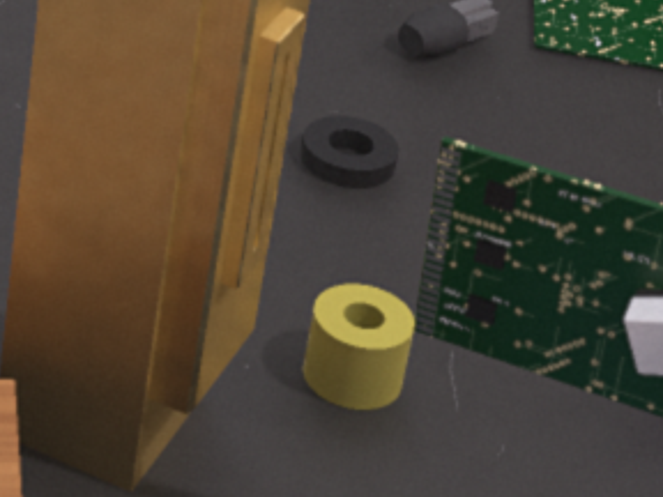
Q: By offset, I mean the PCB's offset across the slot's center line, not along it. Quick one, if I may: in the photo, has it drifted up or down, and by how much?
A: Down, 4.4 mm
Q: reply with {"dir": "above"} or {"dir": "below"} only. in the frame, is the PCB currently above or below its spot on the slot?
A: {"dir": "below"}
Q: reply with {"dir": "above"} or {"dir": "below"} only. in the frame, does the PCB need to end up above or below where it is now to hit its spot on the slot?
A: {"dir": "above"}
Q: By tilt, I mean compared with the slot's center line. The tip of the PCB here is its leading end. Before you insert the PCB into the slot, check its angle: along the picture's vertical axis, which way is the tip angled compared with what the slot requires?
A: Down
